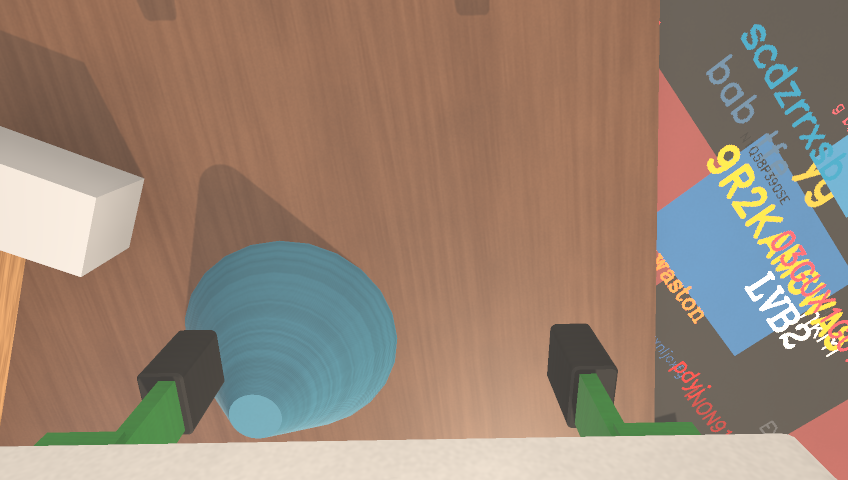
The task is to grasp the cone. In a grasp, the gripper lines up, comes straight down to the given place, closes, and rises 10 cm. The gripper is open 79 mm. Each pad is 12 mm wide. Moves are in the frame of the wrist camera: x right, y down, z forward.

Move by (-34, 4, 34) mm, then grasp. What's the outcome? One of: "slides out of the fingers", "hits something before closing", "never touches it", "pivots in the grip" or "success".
slides out of the fingers
